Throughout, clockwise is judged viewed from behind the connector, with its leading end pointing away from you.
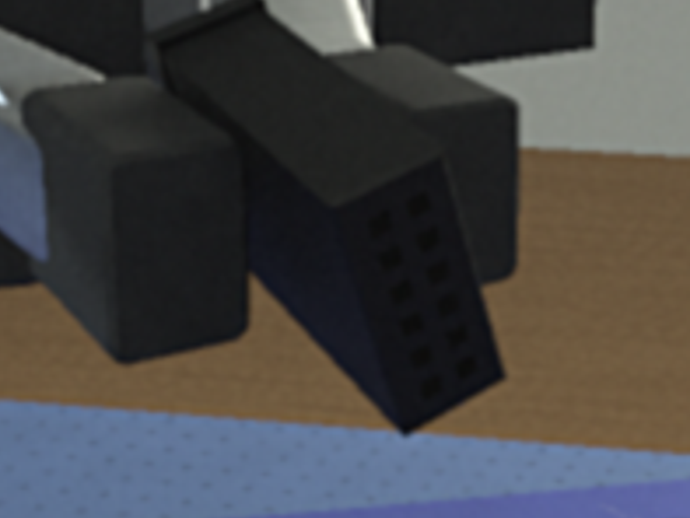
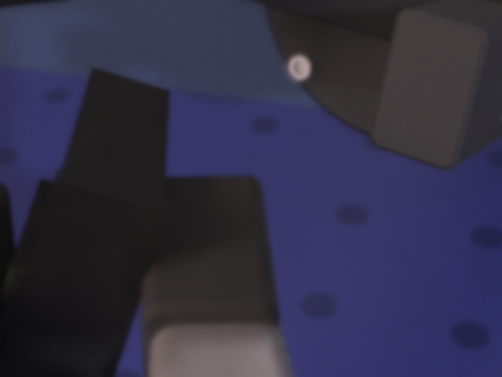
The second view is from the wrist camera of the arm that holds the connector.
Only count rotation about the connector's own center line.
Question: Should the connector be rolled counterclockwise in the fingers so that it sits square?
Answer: yes
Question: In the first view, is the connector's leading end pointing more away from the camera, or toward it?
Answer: toward
